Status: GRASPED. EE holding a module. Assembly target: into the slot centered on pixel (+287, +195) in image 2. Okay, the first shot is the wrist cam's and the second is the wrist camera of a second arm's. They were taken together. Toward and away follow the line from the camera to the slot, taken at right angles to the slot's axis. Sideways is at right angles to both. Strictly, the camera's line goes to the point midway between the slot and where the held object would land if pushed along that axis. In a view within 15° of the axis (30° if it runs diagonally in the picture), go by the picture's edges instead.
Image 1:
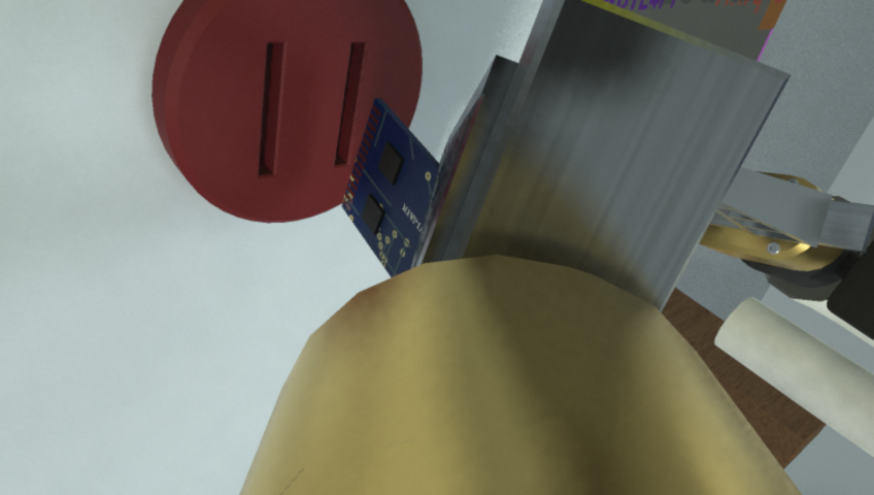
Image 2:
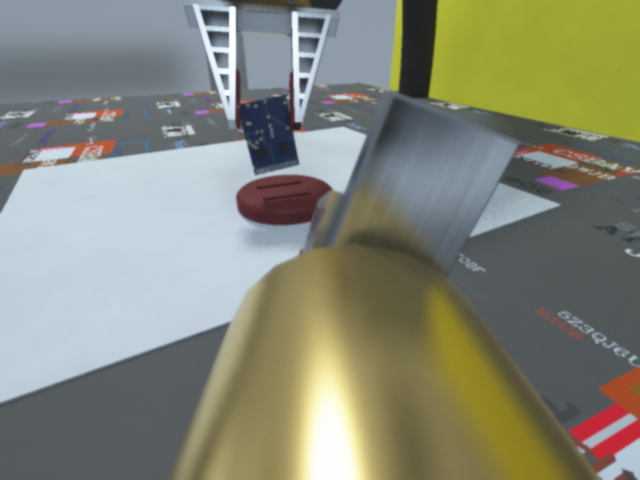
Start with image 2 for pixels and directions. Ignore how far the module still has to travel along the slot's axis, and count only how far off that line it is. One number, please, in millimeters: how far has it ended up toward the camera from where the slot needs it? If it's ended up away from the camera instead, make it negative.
-5.6 mm
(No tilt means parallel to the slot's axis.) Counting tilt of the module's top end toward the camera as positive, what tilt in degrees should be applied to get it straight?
2.1°
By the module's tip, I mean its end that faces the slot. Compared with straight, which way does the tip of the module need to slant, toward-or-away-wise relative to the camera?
Away from the camera
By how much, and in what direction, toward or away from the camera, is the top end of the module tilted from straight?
2.1° away from the camera
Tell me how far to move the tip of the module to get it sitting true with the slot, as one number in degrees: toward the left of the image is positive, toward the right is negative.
8.7°
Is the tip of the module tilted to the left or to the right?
The tip is tilted to the right.
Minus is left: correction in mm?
5.6 mm
